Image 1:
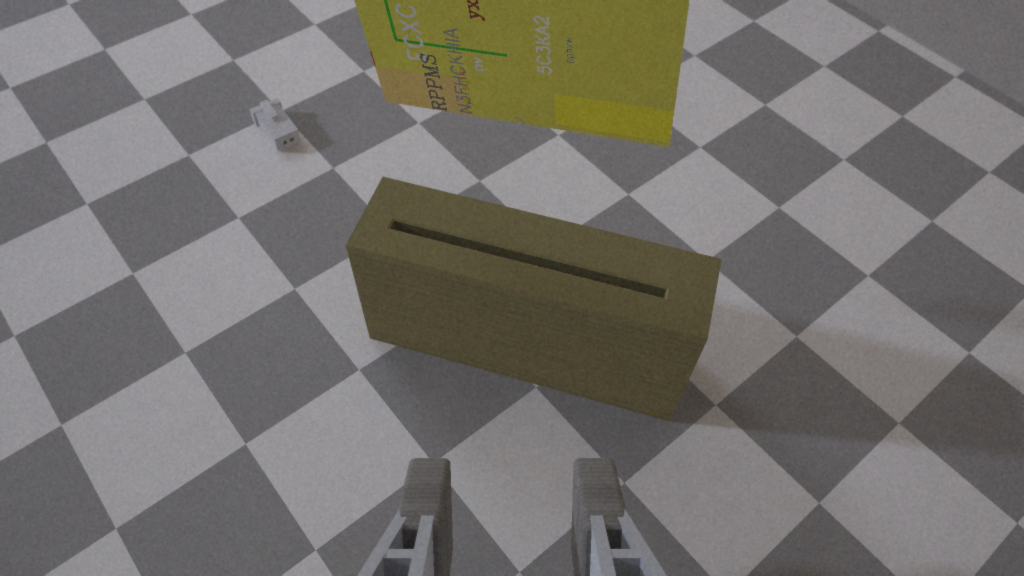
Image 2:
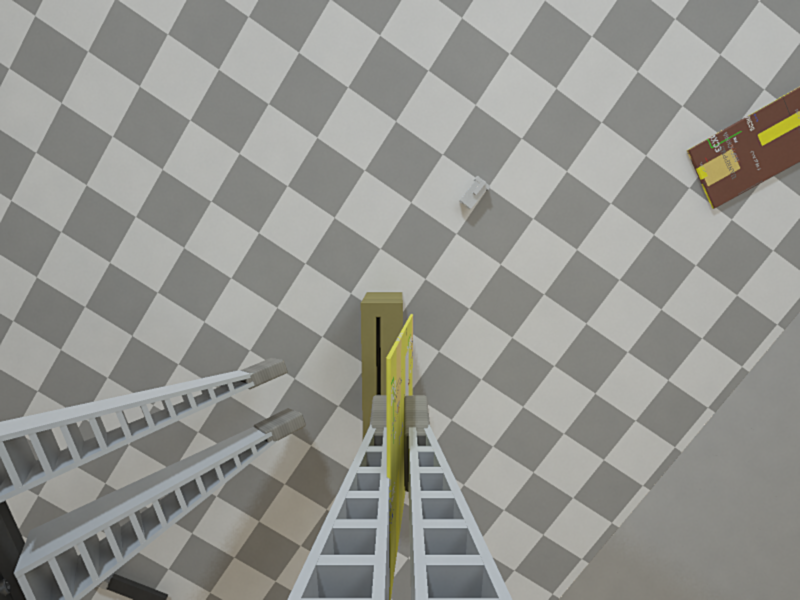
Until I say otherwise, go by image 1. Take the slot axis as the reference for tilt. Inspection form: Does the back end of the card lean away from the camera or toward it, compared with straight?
The back end leans 4° toward the camera.
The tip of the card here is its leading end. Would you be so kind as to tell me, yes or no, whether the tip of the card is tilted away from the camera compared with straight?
Yes
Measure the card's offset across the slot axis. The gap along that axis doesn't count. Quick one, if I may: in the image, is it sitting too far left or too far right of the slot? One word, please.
left
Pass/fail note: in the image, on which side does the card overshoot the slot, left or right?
Left
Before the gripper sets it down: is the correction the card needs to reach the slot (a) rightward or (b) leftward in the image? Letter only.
a
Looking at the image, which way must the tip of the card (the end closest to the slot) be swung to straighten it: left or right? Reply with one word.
left
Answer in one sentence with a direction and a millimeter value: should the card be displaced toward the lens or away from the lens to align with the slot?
It should be displaced 16 mm toward the lens.
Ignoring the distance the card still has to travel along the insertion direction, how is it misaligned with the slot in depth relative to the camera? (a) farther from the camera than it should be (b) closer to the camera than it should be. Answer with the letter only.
a
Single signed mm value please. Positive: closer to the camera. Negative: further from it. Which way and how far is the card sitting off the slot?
-16
